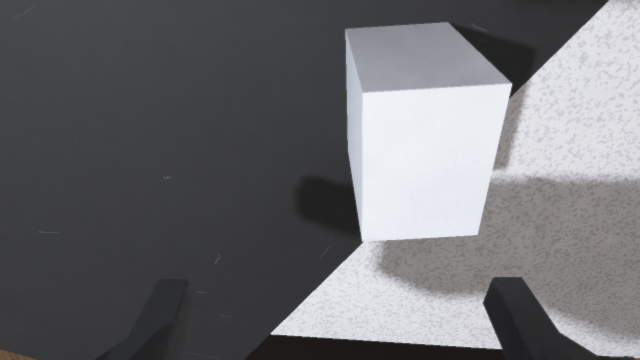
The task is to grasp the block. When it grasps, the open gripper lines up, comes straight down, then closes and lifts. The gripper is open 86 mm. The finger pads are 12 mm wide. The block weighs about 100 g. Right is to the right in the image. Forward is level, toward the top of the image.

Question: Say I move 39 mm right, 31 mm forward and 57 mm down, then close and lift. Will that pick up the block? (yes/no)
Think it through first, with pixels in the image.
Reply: Open fingertips: (323, 107) and (558, 109)
Their height above the table: 20 mm
Way in: clear.
The fingers overlap it by 38 mm from their tips.
Width at the pads: 37 mm
Once gripped, the pads press on it head-on.
Weight: about 100 g
Center of mass: (407, 125), 2 mm horizontally from the middle of where it's gripped
The pads can hold that.
Answer: yes
